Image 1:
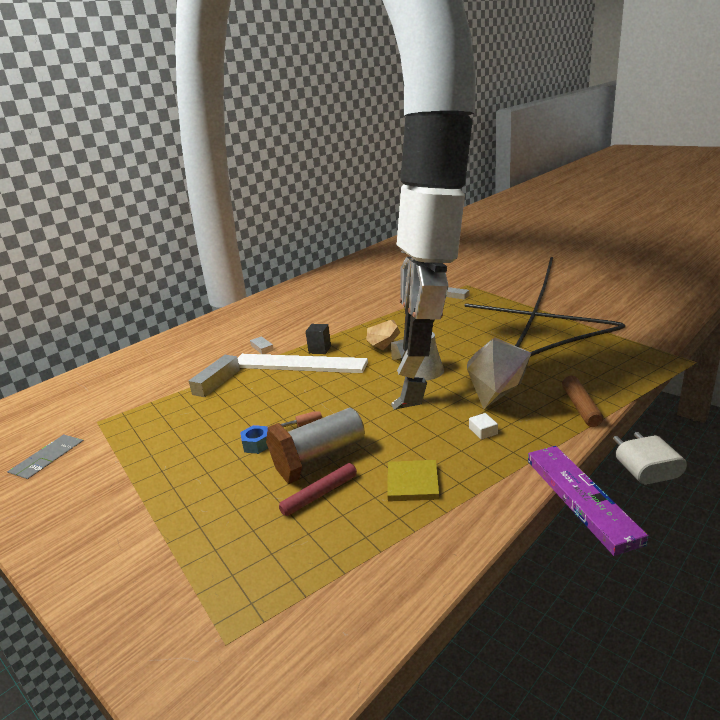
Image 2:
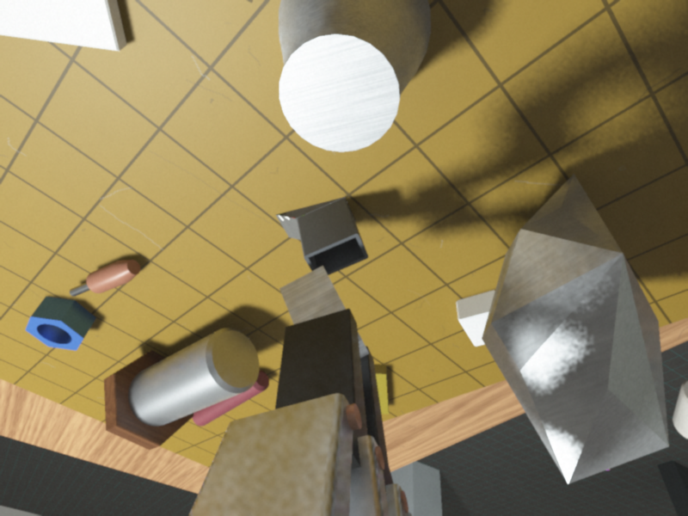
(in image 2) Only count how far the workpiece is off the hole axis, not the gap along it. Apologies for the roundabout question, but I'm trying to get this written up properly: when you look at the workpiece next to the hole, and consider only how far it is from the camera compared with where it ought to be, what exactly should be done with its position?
Move it closer to the camera
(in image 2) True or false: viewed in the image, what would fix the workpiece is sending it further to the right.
True
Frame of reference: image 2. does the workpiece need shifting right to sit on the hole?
yes
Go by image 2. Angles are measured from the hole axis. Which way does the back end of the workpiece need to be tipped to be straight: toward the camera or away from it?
The back end needs to be tipped toward the camera.
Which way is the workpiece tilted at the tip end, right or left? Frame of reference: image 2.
Left
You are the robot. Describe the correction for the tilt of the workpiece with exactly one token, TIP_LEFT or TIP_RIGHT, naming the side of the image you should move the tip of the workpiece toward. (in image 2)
TIP_RIGHT
